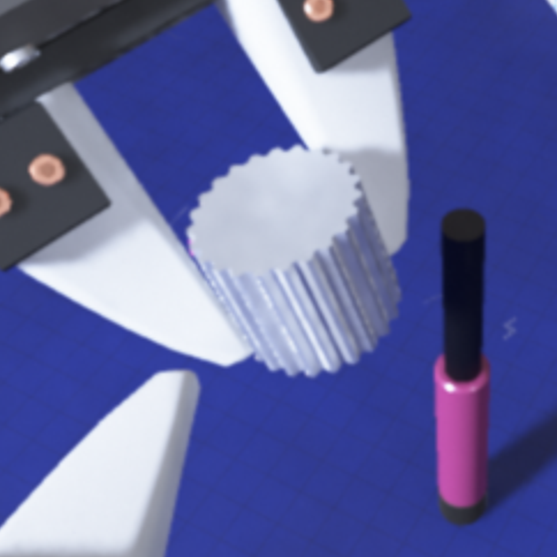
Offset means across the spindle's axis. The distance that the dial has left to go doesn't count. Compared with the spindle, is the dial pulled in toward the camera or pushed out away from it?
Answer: Pulled in
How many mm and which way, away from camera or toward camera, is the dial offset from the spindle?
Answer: 21.2 mm toward the camera.
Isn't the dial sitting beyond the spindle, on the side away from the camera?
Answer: No
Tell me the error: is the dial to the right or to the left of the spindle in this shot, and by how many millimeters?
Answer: To the left, 24.9 millimeters
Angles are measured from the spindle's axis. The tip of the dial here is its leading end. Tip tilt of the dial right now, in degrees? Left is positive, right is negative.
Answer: -11°
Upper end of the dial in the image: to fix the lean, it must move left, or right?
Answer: right
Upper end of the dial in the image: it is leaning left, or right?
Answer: left
